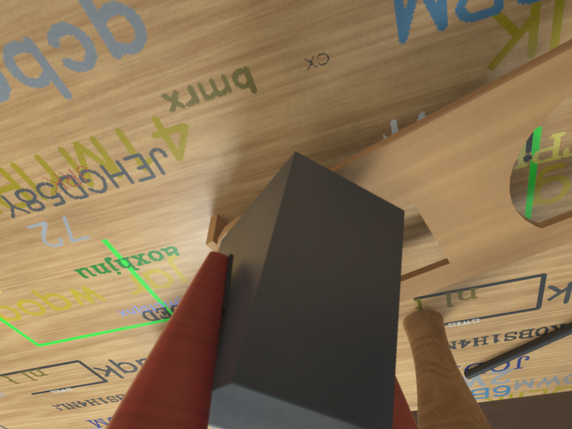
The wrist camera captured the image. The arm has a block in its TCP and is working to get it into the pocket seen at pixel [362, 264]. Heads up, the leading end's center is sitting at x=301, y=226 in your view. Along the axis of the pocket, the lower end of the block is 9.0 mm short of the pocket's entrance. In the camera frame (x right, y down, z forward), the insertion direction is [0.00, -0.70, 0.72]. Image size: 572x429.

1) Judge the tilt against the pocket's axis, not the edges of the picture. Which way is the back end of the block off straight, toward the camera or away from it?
Away from the camera, by 9.0°.
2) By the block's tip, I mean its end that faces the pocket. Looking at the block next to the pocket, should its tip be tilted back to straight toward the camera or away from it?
Its tip should be tilted back away from the camera.
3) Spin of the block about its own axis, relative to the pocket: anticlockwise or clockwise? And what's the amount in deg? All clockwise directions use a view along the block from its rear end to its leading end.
26.9 degrees anticlockwise
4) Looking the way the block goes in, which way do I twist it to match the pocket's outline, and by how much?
Clockwise, 26.9°
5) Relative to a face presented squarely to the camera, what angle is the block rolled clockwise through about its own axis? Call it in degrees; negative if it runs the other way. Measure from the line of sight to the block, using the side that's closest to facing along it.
+22.2
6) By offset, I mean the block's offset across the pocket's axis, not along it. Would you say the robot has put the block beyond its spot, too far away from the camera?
No
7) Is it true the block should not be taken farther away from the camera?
No
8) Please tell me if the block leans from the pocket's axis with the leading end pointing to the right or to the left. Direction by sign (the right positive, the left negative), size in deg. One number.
+13.7
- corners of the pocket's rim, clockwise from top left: x=274, y=266, x=413, y=203, x=450, y=263, x=322, y=311
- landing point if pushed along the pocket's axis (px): x=300, y=204
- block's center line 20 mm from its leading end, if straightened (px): x=304, y=286
